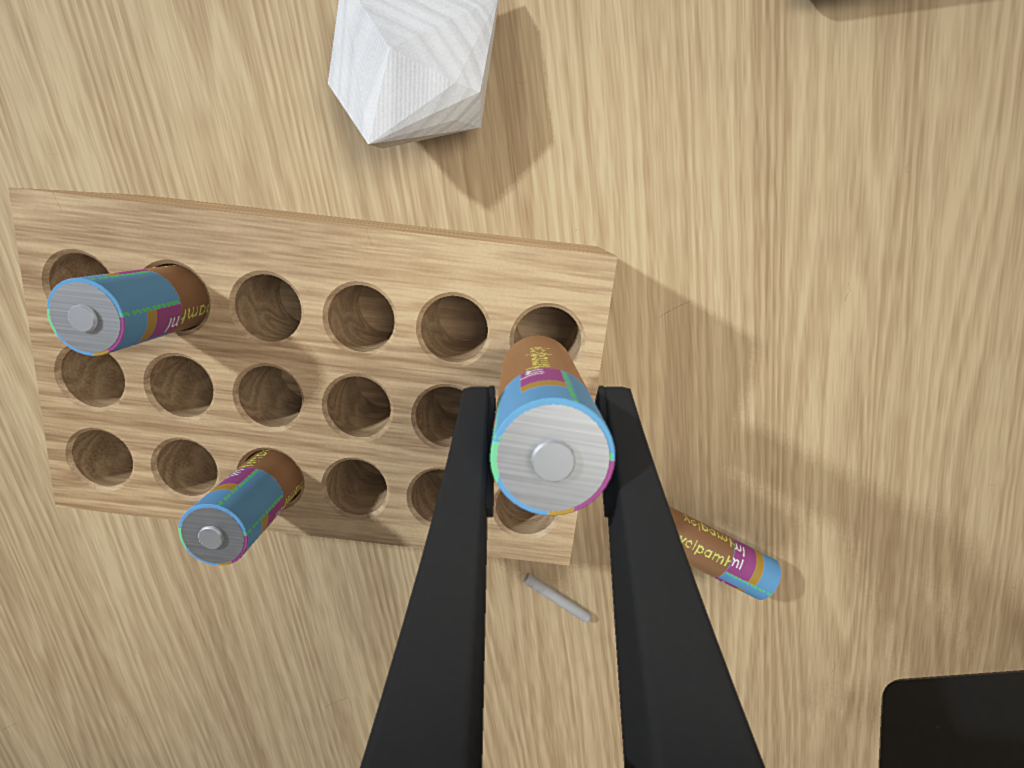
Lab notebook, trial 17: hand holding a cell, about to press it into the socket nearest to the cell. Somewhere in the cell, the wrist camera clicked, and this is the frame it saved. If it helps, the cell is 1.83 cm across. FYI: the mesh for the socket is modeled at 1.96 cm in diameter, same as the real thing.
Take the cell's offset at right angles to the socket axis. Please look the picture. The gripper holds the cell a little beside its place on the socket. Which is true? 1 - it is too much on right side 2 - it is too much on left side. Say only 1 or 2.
2
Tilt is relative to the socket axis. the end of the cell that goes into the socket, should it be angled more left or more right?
right
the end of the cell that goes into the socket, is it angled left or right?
left
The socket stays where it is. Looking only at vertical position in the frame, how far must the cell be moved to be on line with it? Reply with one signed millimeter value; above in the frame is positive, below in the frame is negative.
+4 mm
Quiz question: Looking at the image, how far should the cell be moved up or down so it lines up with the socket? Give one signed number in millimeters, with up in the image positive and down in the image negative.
+4 mm
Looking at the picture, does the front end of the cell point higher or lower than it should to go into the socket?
lower
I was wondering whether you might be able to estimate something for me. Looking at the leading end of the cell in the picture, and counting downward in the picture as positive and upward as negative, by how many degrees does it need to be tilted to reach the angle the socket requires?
-3°
